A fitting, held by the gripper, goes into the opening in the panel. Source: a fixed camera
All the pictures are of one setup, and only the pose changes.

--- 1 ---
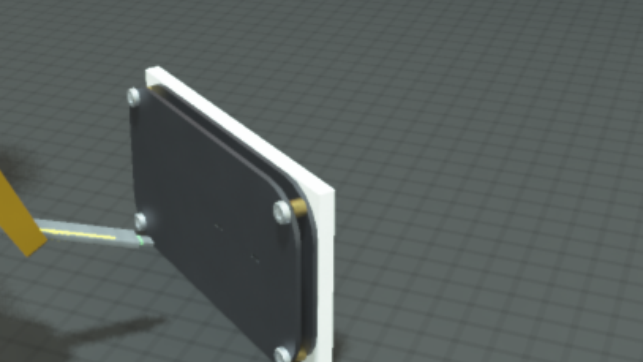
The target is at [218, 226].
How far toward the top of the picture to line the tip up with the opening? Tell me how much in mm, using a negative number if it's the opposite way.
-1
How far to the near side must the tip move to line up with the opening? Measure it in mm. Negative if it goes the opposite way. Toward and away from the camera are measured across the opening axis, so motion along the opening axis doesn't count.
-1
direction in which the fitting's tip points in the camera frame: [0.88, 0.16, 0.45]

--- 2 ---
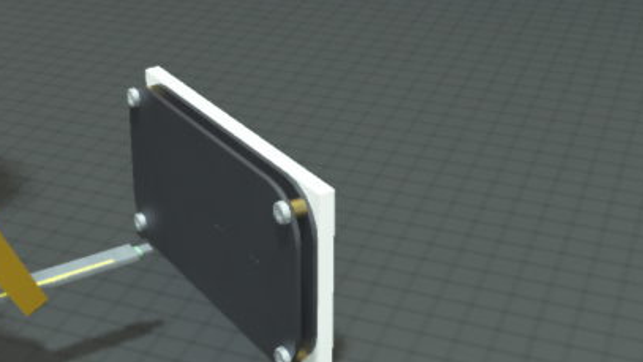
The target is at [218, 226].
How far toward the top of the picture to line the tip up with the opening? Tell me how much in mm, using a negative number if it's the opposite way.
0
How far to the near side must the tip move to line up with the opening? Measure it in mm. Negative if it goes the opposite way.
0
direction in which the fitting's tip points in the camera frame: [0.89, -0.21, 0.41]

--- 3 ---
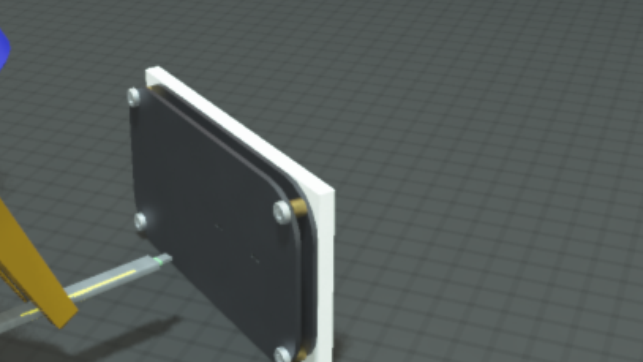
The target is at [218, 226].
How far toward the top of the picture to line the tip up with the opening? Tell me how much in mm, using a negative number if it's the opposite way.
4
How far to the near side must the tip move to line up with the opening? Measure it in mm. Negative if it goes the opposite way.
3
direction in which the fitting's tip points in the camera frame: [0.84, -0.25, 0.49]

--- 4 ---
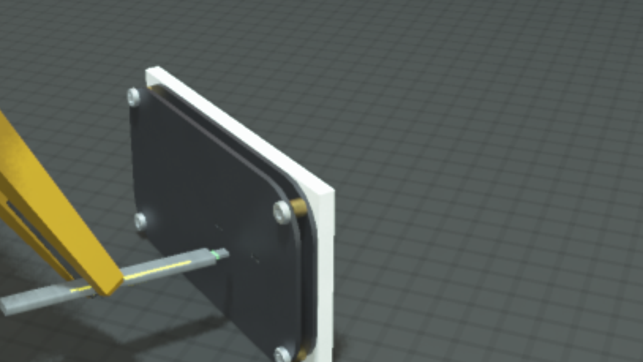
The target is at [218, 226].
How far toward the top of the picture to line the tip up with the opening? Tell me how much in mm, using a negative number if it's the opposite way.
8
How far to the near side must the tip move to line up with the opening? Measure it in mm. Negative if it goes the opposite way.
-4
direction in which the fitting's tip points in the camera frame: [0.90, -0.16, 0.39]

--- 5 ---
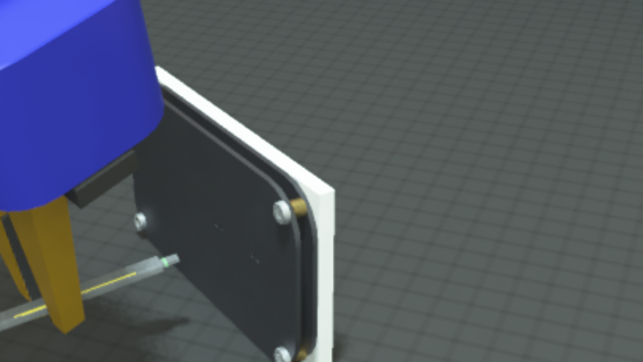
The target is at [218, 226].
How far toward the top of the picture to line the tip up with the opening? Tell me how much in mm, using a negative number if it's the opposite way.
5
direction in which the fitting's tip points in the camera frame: [0.94, -0.32, 0.13]

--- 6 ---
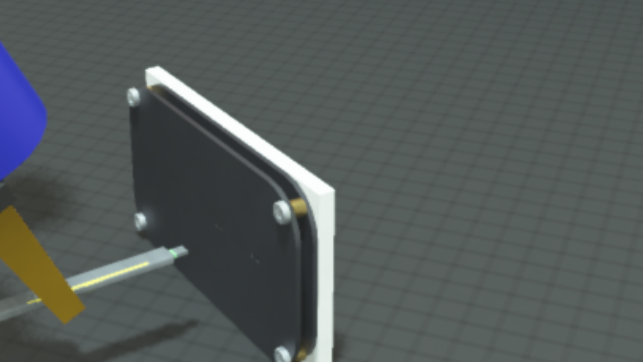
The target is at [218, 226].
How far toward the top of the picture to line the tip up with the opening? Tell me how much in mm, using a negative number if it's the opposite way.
3
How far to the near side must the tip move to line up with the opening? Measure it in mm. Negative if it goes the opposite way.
-4
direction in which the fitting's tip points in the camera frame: [0.89, -0.23, 0.40]

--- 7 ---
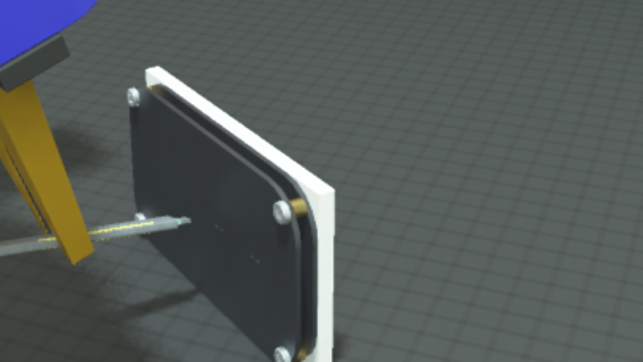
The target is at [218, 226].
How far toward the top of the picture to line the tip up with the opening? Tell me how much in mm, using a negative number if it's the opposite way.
-5
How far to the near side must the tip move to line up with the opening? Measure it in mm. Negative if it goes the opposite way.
8
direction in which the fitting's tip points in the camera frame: [0.88, -0.08, 0.48]
